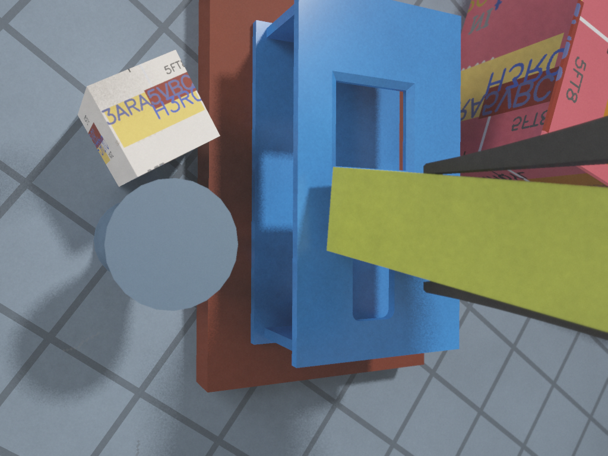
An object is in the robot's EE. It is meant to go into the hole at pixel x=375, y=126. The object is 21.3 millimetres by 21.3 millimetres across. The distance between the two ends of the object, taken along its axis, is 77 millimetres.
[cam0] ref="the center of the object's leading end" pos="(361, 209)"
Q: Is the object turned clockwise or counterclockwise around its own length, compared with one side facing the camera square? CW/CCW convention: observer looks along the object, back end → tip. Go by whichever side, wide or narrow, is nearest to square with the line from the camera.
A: Counterclockwise

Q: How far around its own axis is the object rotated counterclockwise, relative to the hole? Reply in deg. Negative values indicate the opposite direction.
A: 0

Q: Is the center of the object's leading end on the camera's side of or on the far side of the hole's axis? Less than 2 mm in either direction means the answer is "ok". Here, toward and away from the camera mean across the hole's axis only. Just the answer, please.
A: Camera's side

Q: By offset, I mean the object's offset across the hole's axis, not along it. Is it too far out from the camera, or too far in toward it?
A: Too far in toward the camera, 12 mm.

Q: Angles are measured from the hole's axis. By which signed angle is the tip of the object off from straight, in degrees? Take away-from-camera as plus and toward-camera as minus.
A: -7°

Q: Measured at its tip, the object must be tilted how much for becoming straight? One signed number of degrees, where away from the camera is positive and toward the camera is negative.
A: +7°

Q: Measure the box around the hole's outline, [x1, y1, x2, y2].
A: [338, 79, 409, 170]

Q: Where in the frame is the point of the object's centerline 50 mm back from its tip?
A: (532, 238)

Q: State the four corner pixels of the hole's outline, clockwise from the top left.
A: (338, 79), (409, 89), (408, 170), (338, 165)

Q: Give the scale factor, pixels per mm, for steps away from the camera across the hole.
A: 3.0

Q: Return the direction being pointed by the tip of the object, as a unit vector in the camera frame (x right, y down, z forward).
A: [-0.56, -0.14, 0.81]

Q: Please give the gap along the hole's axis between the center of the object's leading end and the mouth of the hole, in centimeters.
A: 0.5 cm

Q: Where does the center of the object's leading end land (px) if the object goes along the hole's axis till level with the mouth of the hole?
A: (352, 209)
